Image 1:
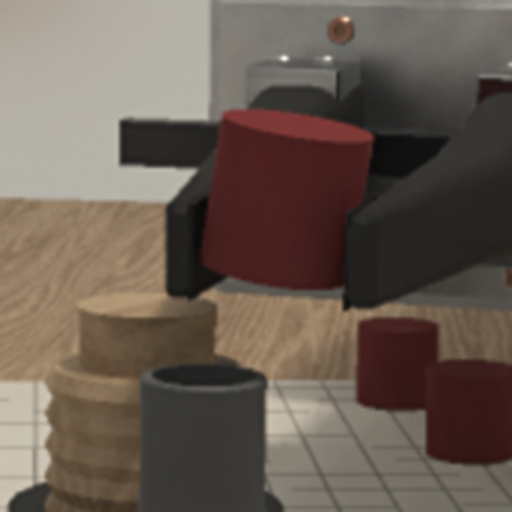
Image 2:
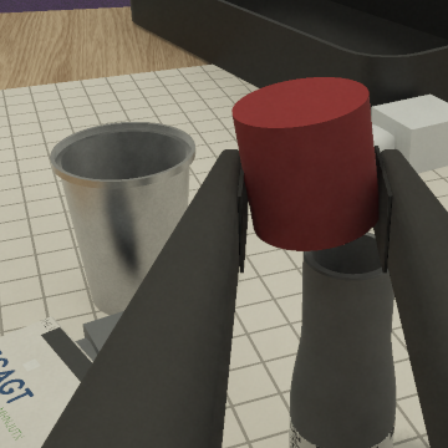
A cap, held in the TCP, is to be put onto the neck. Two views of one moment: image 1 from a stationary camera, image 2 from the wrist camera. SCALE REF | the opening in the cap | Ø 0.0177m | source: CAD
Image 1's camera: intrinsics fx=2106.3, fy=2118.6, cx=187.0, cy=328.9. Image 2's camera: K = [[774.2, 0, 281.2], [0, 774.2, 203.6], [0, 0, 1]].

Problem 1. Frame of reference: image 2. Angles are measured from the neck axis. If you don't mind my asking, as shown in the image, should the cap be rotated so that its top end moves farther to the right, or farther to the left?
Its top end should move 8° farther to the right.

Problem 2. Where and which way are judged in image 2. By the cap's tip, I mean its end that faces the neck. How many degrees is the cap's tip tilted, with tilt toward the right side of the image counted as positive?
8°

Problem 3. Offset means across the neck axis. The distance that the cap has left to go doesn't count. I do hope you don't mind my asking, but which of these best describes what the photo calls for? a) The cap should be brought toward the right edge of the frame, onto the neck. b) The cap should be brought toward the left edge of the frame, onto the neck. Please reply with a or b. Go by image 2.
a

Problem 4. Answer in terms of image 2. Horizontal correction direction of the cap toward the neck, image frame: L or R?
R

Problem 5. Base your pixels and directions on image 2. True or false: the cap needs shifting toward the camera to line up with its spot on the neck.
False

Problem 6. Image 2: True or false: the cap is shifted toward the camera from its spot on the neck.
True
